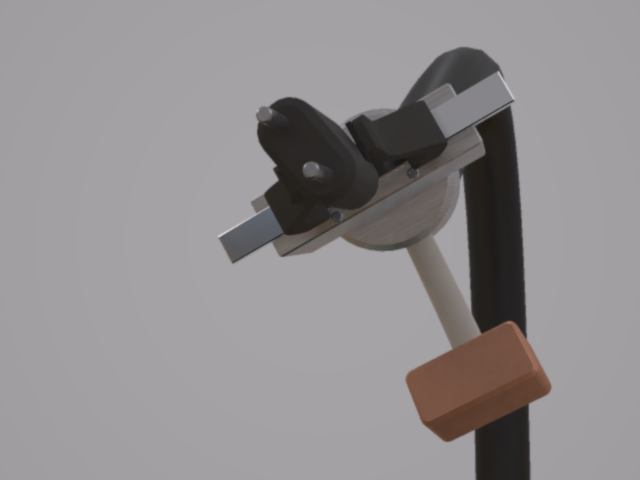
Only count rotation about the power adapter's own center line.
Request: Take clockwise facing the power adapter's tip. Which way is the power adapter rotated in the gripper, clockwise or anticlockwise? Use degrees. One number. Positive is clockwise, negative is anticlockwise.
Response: -11.5
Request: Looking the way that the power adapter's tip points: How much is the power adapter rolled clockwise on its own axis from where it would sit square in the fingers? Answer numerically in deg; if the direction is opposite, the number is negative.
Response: 11.5
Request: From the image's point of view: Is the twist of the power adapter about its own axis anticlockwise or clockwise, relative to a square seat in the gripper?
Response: Anticlockwise
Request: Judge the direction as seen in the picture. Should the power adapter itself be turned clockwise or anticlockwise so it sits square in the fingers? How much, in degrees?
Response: 11.5° clockwise
